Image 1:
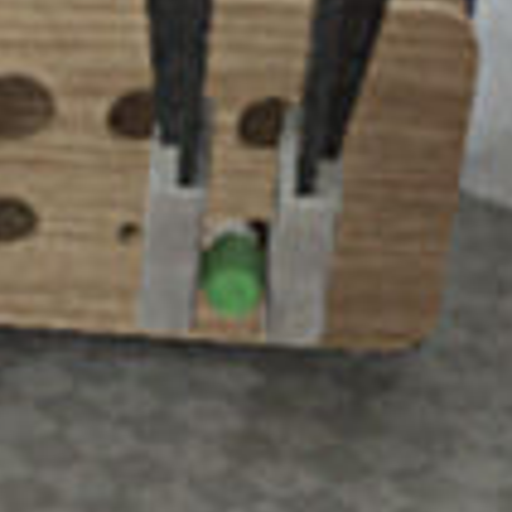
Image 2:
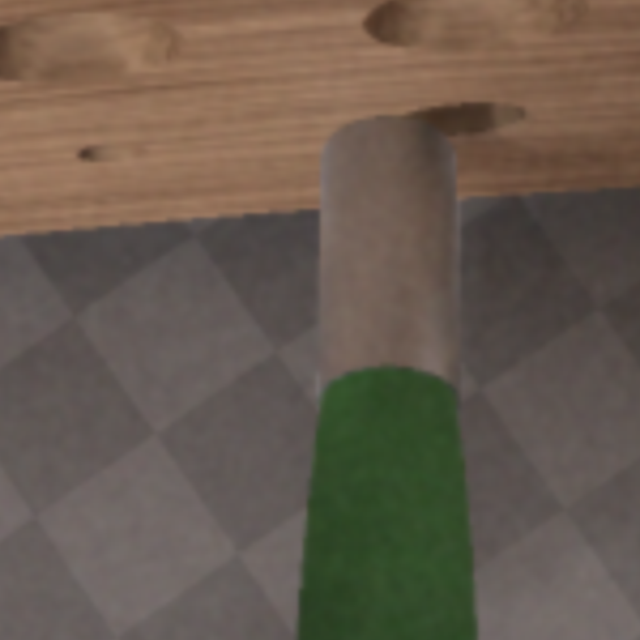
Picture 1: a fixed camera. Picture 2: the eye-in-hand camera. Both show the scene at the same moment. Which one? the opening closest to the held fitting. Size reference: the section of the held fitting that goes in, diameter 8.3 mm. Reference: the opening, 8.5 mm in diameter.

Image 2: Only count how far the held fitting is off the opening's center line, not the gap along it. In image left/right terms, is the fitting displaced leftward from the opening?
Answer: Yes
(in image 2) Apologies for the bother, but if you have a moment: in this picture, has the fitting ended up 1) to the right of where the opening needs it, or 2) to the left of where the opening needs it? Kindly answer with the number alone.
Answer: 2
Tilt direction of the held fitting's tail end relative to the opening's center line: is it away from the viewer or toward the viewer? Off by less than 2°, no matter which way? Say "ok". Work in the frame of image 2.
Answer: toward
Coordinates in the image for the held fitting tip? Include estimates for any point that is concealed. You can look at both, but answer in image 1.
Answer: [231, 244]
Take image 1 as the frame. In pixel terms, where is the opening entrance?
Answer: [257, 243]
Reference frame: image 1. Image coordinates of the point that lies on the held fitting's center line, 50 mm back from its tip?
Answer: [233, 278]
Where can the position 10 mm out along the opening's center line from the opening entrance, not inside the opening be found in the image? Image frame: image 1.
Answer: [261, 270]
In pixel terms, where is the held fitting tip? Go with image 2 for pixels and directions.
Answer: [388, 153]
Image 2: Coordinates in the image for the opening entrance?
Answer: [458, 124]
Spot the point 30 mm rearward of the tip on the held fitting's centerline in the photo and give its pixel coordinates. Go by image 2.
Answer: [387, 599]
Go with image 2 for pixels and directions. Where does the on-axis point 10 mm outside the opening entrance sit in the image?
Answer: [473, 283]
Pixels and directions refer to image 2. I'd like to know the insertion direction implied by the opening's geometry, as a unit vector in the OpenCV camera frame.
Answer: [-0.07, -1.00, 0.03]
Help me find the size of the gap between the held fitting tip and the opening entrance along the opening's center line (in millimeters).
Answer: 2 mm
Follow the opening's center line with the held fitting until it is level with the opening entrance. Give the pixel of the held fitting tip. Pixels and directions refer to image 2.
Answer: [386, 128]
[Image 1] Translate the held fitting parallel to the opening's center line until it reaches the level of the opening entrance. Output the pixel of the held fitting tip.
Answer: [231, 240]
